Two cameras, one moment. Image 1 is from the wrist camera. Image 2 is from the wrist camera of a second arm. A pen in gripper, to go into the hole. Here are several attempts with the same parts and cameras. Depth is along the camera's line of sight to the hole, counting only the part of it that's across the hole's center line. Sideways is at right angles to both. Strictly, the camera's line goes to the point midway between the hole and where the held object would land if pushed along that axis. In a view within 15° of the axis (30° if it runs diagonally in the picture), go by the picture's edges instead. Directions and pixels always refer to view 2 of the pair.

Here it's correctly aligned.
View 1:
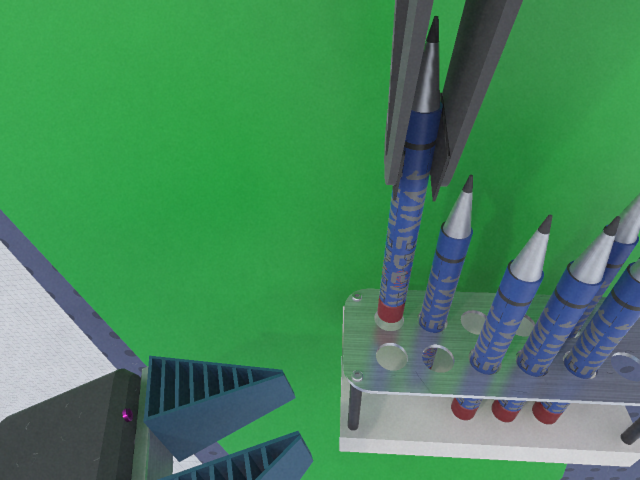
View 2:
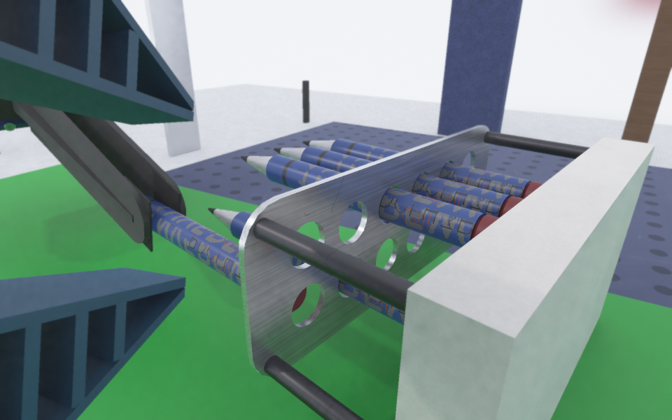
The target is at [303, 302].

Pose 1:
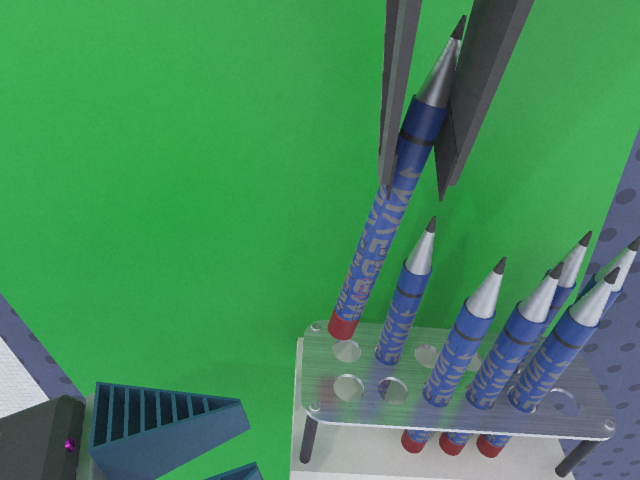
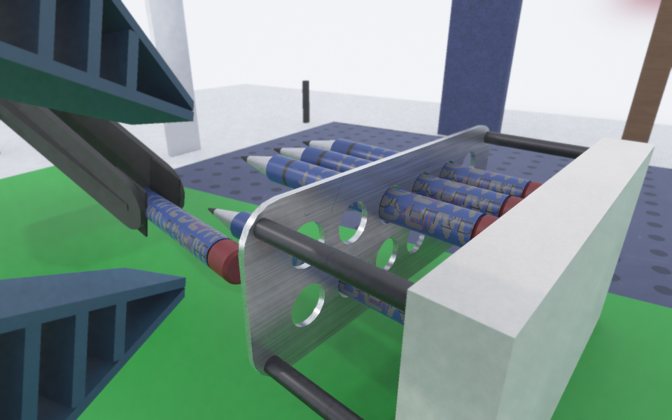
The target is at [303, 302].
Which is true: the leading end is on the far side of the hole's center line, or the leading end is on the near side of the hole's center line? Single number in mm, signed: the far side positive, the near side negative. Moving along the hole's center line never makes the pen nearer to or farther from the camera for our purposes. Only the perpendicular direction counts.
-8.3
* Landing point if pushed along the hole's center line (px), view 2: [286, 294]

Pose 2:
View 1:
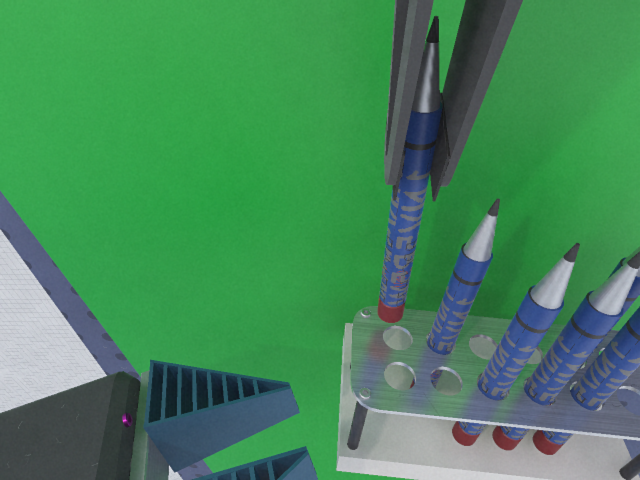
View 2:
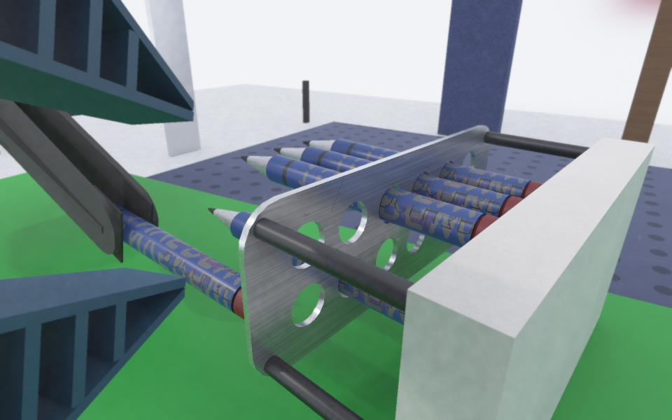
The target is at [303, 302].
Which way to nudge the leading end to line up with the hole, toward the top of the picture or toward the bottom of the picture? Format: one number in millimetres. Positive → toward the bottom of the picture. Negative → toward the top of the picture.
-7.1
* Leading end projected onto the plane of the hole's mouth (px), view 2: [292, 327]

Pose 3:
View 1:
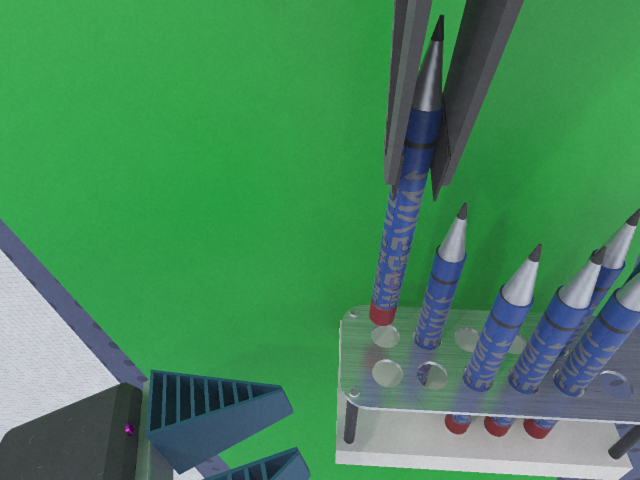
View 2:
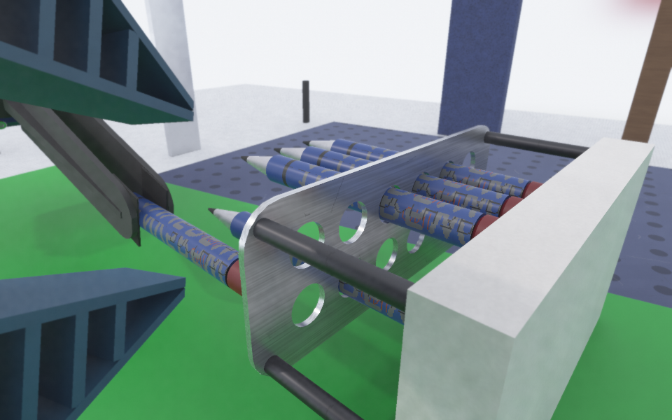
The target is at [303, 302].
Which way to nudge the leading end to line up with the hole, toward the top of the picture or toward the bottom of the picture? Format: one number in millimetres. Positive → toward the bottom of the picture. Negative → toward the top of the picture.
-2.1
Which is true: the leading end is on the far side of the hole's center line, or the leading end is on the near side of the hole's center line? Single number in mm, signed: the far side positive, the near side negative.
-2.1
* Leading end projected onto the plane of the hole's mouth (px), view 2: [295, 306]
